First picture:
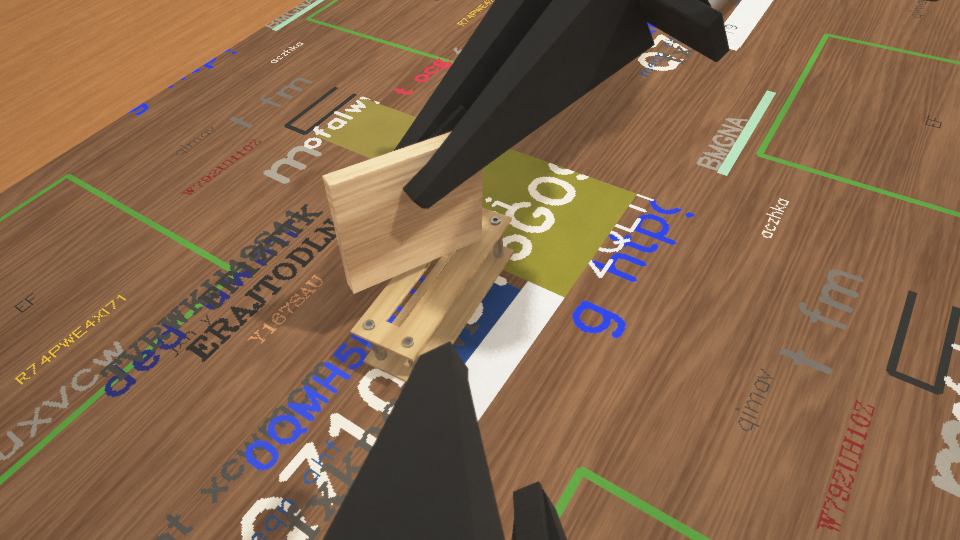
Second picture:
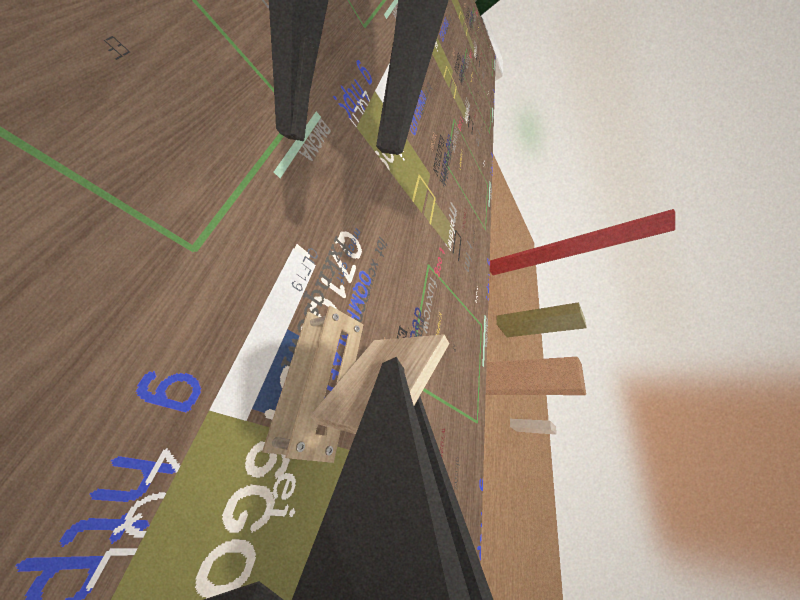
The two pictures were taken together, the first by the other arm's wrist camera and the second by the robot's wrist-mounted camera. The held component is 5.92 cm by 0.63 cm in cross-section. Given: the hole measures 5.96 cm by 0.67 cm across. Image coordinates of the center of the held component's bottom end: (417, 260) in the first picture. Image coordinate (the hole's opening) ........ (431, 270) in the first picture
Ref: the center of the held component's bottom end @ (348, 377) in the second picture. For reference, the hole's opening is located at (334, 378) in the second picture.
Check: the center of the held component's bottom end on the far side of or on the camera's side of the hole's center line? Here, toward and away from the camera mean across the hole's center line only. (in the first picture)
far side

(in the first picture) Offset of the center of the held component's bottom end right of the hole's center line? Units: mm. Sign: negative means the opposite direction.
-5.1

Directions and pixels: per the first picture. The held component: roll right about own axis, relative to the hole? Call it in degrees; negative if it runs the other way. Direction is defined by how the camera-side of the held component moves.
-29

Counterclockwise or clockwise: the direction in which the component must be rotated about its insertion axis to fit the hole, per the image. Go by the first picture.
counterclockwise

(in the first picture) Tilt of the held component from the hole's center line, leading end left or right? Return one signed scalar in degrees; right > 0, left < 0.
-6
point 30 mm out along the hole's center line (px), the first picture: (420, 220)
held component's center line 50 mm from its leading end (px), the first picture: (407, 164)
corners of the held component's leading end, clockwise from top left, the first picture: (347, 283), (474, 230), (481, 239), (354, 294)
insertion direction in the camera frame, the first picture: [0.07, 0.64, 0.77]
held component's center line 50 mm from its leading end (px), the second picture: (413, 380)
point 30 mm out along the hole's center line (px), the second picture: (372, 377)
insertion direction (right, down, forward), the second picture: [-0.79, 0.19, 0.59]
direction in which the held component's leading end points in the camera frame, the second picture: [-0.73, 0.15, 0.66]
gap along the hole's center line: 5.9 mm
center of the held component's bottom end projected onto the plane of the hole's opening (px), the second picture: (341, 377)
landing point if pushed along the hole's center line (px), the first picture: (419, 270)

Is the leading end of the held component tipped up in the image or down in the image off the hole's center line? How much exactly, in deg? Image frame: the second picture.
up, 3°
